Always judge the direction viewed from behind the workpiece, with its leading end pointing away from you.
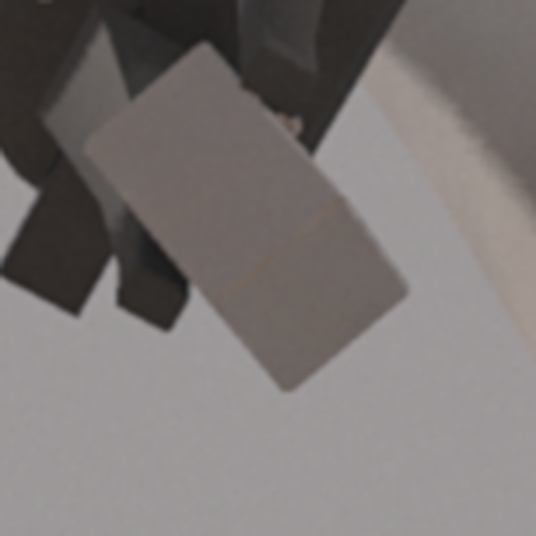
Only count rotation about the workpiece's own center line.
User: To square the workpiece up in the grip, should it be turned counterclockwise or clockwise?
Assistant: clockwise

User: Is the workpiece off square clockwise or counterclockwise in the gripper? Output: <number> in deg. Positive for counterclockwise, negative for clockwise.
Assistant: 26

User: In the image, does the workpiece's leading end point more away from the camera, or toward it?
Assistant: toward
